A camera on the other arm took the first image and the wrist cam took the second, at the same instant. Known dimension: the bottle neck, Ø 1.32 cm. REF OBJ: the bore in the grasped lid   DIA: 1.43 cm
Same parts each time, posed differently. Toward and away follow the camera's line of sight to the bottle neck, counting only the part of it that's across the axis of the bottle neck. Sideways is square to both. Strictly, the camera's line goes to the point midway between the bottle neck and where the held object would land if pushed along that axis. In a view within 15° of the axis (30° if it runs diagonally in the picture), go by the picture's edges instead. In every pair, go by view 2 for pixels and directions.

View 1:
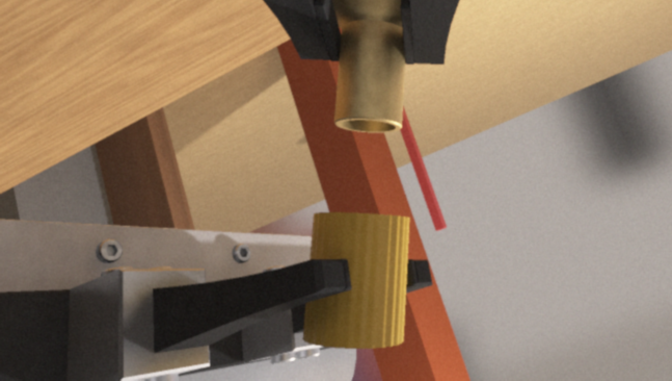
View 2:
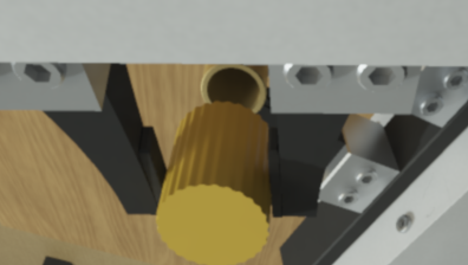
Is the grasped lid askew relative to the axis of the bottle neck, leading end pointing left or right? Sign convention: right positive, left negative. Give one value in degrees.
0

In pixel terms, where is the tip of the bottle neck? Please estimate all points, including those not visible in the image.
[233, 92]

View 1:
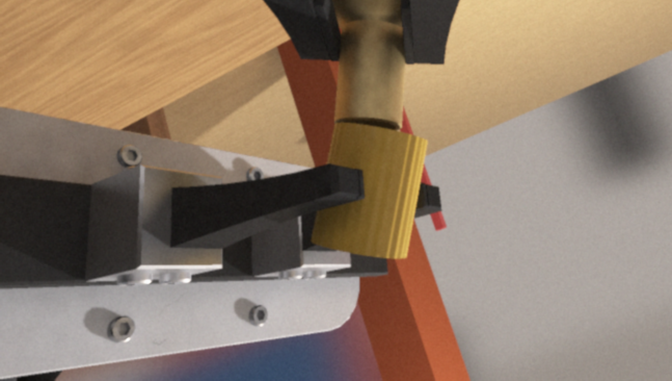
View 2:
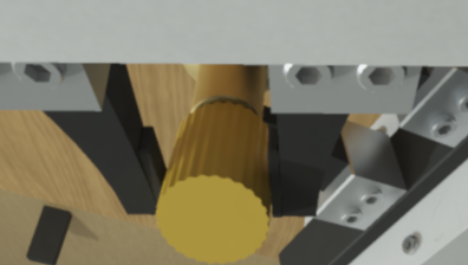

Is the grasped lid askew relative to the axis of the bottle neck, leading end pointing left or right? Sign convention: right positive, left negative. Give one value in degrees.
+1

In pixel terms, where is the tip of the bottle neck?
[225, 126]

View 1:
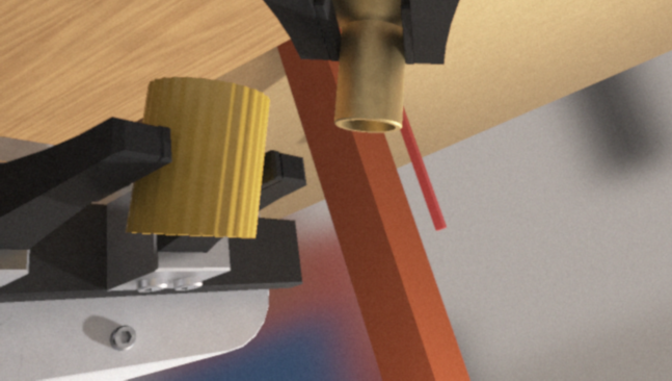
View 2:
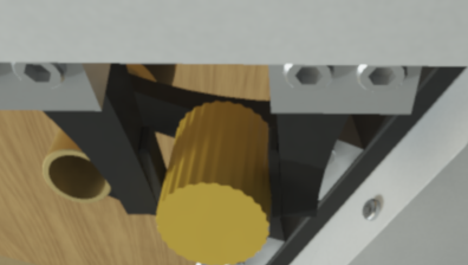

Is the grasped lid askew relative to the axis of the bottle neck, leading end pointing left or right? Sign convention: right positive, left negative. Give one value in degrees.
0

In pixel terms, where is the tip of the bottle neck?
[77, 177]

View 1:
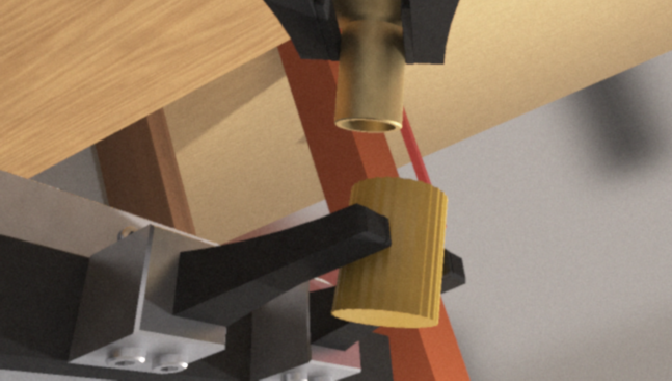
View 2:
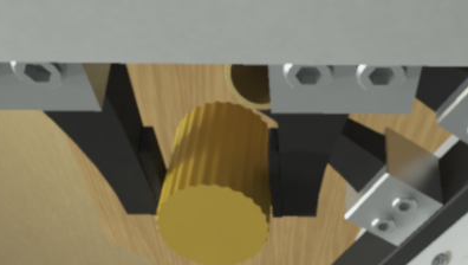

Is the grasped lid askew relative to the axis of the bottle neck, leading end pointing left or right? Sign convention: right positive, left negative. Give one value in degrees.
-15

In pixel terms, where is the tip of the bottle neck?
[257, 77]

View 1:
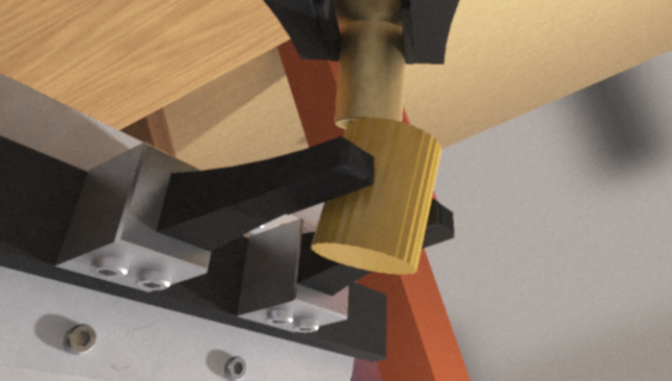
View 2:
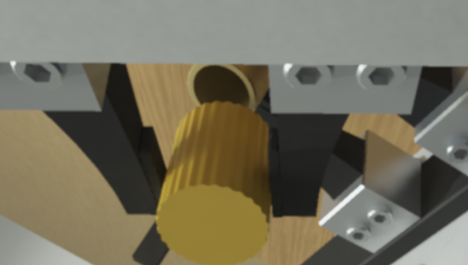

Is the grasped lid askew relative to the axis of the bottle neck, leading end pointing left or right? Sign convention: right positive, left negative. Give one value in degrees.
-14

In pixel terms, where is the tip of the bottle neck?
[221, 93]

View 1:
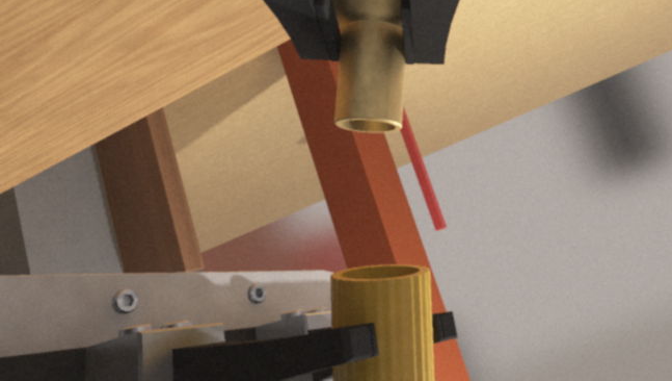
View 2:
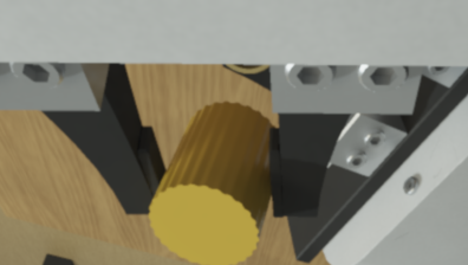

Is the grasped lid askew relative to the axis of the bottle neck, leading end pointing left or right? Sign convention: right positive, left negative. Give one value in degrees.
+8

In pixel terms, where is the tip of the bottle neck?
[247, 45]
